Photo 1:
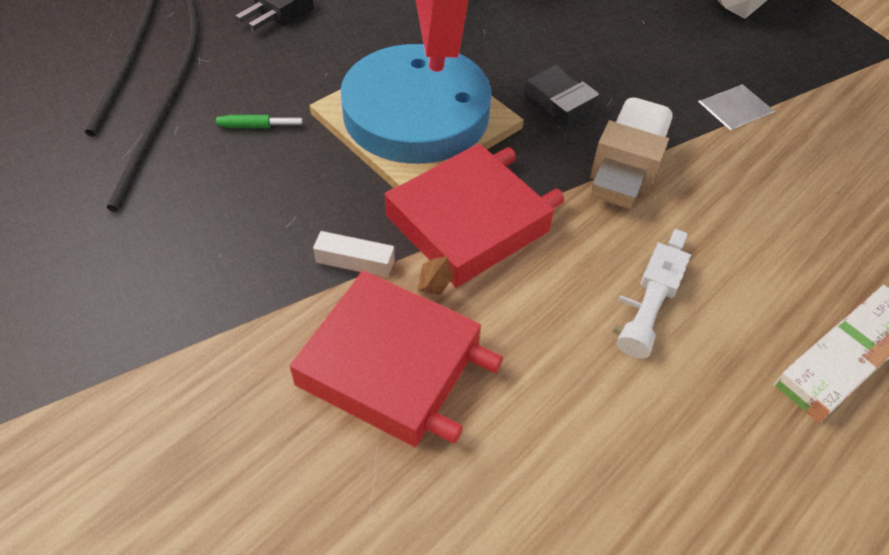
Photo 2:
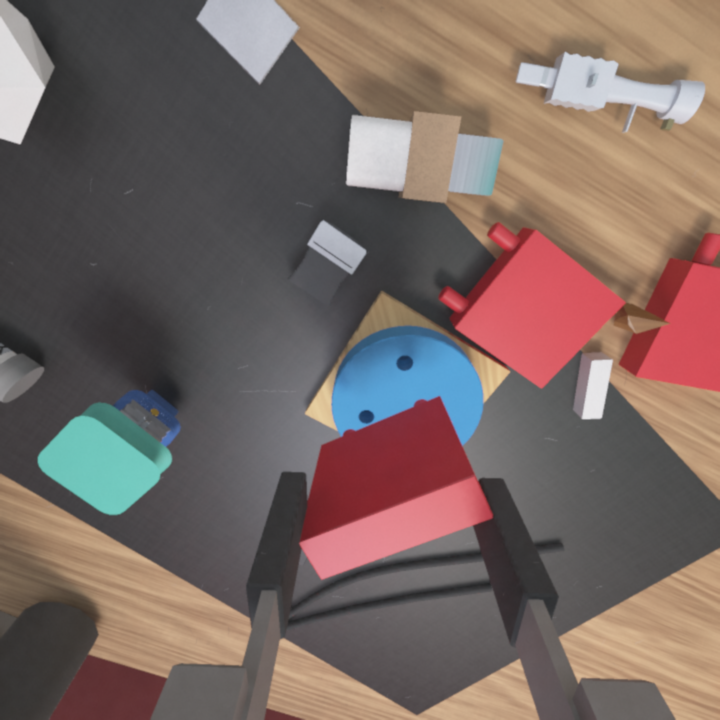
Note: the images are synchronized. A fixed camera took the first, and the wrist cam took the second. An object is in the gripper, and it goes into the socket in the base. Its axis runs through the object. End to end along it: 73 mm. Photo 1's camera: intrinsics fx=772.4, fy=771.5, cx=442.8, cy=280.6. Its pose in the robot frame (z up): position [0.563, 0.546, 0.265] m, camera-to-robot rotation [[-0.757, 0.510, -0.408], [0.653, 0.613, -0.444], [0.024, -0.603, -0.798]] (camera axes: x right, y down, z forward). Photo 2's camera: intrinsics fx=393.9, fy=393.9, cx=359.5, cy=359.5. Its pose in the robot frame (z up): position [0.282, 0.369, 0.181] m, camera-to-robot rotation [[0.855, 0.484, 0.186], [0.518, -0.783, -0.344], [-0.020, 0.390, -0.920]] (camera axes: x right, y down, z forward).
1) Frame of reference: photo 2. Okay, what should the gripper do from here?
Swing the object's tail end 6° away from the camera, pivoting on its tip. Turn it 33° counterclockwise, as seen from its tail end. Shift the object 0.1 cm right and 0.5 cm toward the camera. Then push it straight in.
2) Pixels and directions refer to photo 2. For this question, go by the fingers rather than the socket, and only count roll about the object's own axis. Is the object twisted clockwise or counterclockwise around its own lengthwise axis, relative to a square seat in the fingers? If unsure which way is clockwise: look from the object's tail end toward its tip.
counterclockwise
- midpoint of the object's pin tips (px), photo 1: (431, 44)
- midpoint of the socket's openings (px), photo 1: (440, 80)
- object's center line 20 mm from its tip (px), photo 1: (436, 11)
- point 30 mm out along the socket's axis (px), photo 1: (441, 32)
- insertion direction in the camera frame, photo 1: [-0.02, 0.60, 0.80]
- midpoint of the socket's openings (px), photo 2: (384, 390)
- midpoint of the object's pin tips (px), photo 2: (385, 421)
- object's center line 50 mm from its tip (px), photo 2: (390, 483)
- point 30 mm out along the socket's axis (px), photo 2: (387, 421)
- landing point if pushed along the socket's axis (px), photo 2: (383, 399)
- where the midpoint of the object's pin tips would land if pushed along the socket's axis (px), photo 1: (431, 77)
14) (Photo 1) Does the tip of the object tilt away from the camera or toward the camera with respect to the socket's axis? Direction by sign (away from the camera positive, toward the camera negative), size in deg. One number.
1
